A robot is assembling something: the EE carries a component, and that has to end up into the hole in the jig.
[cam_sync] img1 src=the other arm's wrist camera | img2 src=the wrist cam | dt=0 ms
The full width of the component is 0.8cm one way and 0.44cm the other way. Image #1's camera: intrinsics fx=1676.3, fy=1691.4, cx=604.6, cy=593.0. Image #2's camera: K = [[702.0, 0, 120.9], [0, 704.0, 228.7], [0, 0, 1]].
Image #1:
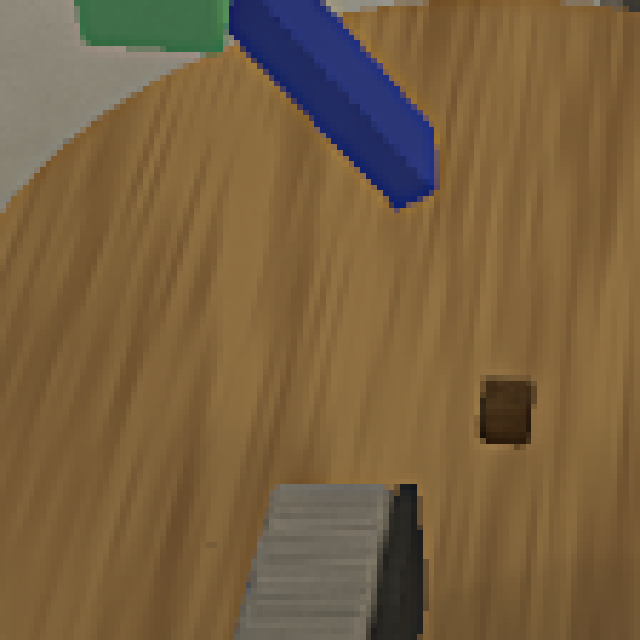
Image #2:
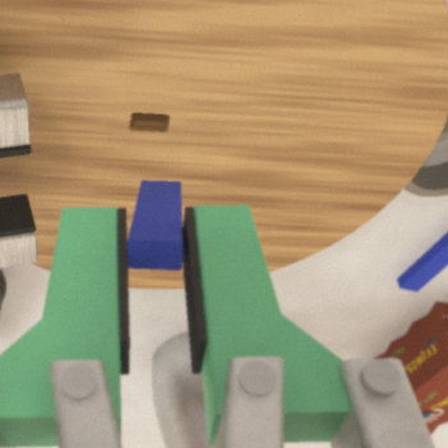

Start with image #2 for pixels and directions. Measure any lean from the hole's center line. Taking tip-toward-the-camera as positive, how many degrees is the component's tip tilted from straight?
-34.7 degrees

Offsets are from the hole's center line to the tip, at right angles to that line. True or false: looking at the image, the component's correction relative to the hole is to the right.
False

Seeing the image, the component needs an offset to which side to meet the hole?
The left

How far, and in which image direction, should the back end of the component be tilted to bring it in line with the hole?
2.5° to the right

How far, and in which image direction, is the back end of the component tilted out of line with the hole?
2.5° to the left

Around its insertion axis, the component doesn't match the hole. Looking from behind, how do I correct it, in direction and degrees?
Clockwise by 5.7°

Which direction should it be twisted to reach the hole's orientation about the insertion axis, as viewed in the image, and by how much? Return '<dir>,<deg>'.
clockwise,5.7

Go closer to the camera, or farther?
Farther.

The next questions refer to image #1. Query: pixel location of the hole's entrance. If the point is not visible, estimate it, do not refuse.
[506, 409]

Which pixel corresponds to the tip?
[415, 168]

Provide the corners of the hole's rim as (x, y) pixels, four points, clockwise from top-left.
[483, 374], [535, 380], [528, 445], [475, 439]

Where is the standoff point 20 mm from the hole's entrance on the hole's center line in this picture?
[517, 266]

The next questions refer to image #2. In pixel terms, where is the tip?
[160, 191]

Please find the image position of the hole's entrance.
[149, 123]

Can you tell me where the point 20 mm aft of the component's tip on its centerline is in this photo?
[158, 218]

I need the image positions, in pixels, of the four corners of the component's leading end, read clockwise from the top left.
[140, 180], [181, 181], [180, 203], [140, 201]

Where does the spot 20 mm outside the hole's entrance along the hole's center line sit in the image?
[153, 185]

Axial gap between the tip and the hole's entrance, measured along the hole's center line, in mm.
30.7 mm

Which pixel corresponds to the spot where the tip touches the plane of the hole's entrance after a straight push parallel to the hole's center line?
[153, 90]

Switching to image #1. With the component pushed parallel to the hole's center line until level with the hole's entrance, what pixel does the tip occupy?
[412, 402]

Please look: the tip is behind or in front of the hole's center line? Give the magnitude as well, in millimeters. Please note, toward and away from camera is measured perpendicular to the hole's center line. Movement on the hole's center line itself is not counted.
0.2 mm behind
